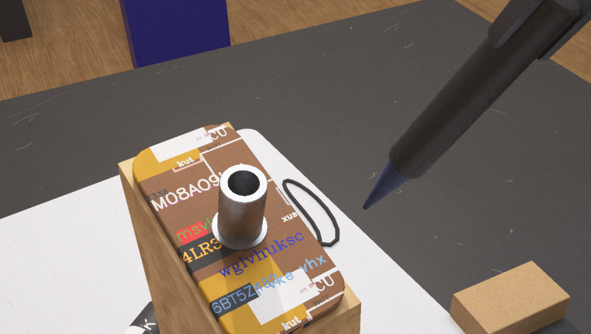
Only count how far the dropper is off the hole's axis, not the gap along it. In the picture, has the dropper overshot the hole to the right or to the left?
It has overshot to the right.
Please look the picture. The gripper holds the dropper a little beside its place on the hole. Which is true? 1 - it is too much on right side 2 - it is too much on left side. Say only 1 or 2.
1
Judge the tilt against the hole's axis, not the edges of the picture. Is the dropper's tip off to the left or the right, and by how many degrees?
The left, 17°
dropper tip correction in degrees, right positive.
17
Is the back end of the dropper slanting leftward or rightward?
It slants rightward.
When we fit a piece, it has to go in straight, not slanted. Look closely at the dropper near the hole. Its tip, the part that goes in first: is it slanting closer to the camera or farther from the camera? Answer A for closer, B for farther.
A
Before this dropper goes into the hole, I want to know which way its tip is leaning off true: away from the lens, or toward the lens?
Toward the lens
